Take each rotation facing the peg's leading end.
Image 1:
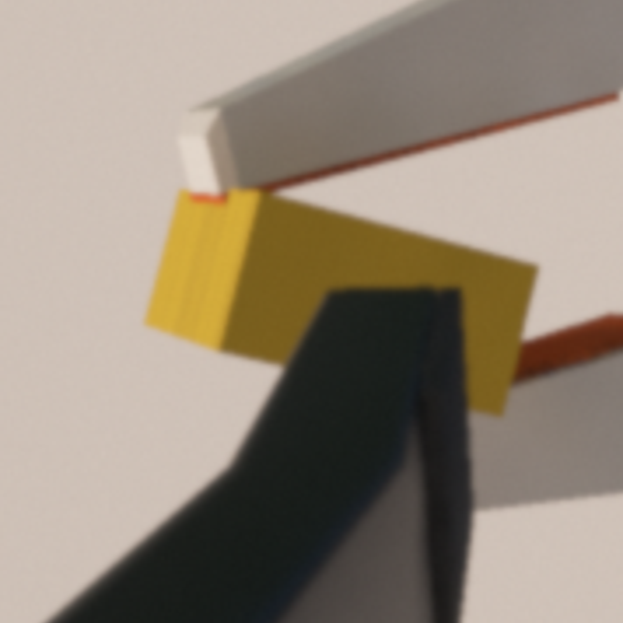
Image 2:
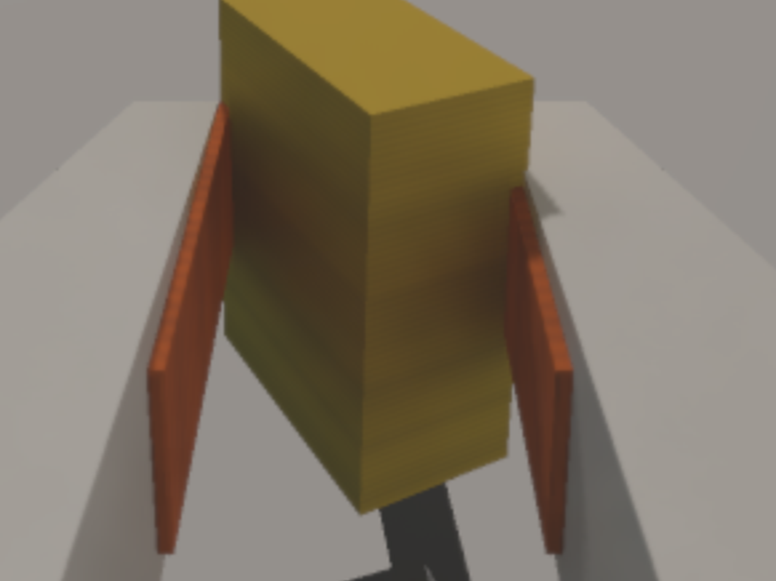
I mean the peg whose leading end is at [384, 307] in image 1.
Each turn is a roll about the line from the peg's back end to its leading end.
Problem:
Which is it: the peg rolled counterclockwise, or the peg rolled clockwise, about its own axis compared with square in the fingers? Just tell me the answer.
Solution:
Clockwise
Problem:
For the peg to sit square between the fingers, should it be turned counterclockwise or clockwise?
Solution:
Counterclockwise
